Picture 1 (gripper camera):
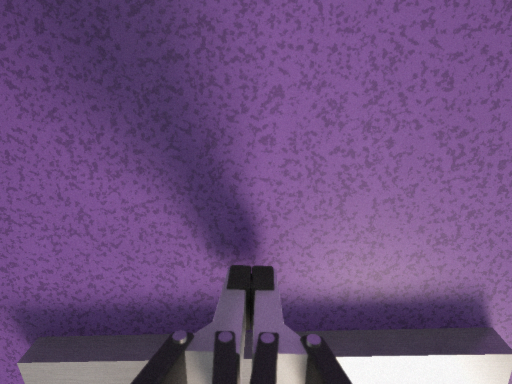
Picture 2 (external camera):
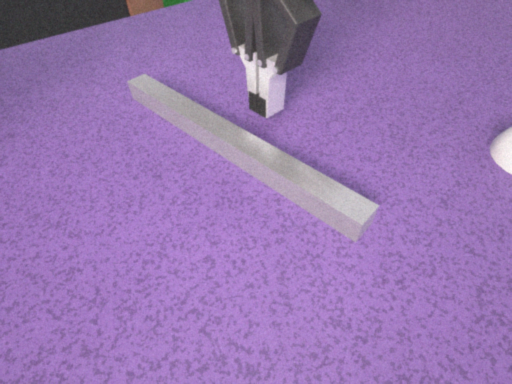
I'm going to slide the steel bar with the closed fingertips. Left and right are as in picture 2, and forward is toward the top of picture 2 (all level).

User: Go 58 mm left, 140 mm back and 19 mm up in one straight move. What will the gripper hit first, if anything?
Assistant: The steel bar
